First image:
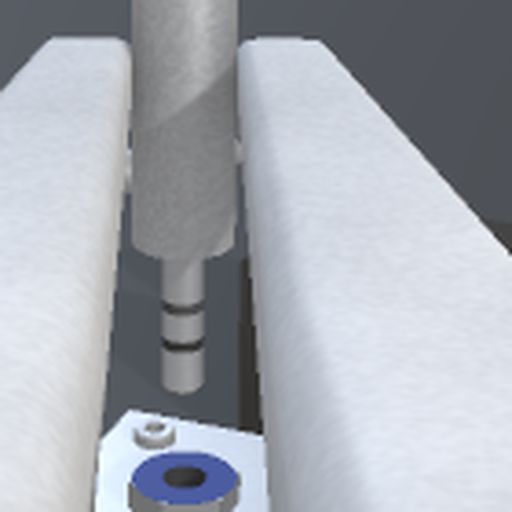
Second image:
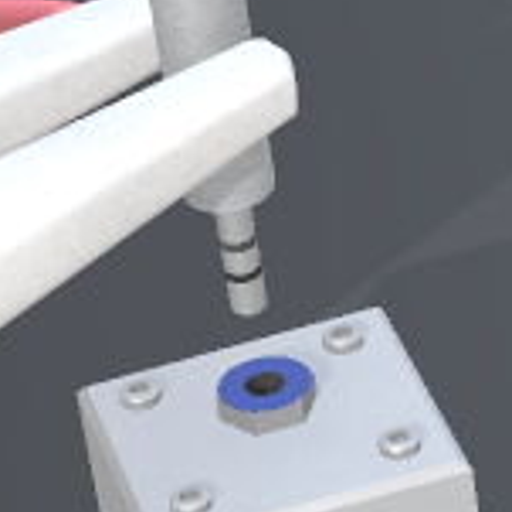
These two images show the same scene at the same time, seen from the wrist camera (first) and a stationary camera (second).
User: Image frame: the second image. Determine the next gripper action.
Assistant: It's lined up and straight, so guide it straight in.
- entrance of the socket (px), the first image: (184,477)
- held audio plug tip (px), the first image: (182,388)
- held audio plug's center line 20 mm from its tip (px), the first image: (183,174)
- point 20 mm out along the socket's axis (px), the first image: (186,269)
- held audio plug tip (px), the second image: (249,309)
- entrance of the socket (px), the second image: (264,384)
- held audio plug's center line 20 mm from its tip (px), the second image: (220,133)
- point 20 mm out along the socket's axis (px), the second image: (235,212)
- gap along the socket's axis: 9 mm
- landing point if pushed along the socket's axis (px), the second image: (262,383)
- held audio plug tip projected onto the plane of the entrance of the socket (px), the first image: (181,477)
